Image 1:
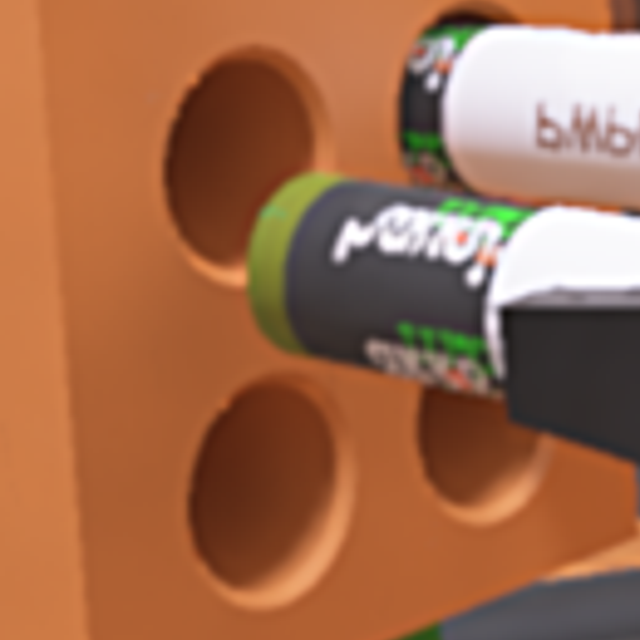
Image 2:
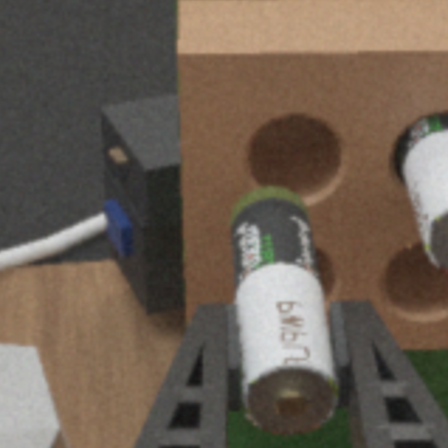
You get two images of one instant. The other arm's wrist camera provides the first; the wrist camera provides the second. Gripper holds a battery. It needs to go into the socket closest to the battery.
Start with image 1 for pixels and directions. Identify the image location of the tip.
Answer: [306, 263]

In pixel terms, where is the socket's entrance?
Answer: [250, 165]

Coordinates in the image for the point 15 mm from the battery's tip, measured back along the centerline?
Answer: [453, 289]

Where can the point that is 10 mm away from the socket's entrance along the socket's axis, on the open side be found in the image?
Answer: [340, 174]

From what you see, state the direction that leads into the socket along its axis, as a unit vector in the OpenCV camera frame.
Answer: [-0.78, -0.04, 0.63]

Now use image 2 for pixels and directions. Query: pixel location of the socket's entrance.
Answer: [295, 161]

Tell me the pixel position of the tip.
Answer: [269, 219]

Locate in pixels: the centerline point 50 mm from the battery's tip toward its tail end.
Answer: [291, 401]

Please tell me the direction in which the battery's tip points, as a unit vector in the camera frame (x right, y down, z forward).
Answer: [-0.04, -0.63, 0.78]

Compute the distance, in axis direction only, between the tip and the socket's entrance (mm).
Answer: 10.7 mm

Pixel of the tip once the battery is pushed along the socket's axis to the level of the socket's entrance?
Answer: [267, 190]

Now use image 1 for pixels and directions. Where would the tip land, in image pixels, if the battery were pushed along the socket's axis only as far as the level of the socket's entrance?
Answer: [210, 251]

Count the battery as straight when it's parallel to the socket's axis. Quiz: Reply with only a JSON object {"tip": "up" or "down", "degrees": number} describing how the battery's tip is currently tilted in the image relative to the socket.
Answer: {"tip": "up", "degrees": 2}

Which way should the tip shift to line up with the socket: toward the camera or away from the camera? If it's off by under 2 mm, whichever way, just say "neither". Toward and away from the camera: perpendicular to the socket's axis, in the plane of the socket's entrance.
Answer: away

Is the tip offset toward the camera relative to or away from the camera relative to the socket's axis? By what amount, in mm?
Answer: toward, 3.4 mm

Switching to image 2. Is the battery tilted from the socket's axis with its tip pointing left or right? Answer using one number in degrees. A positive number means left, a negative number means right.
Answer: 1
